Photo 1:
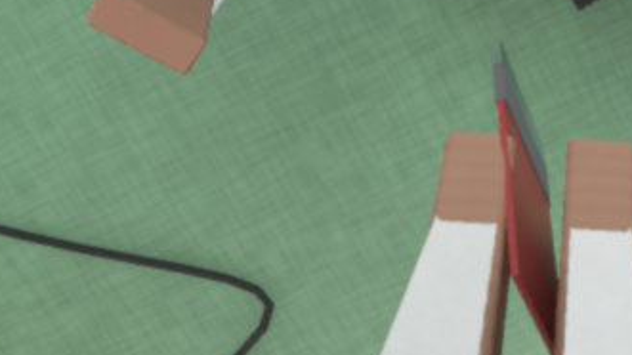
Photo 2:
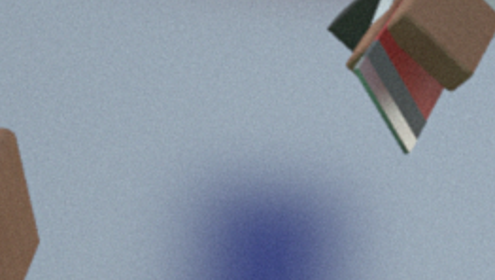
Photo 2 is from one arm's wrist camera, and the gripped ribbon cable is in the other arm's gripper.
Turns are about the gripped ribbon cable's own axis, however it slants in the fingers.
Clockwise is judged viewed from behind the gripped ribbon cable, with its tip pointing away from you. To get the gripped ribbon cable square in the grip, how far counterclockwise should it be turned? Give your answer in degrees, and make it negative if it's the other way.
-18
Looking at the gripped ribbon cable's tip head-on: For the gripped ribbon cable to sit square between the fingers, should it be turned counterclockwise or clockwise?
counterclockwise
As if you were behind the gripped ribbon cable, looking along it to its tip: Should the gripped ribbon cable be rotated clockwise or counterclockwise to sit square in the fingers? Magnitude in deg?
clockwise, 18°
